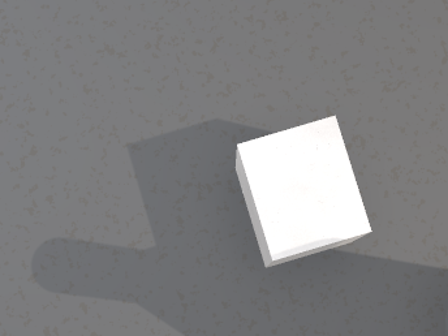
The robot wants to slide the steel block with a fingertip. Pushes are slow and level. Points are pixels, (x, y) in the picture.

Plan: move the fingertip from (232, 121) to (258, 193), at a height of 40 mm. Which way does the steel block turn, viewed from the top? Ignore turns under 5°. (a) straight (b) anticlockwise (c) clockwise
b
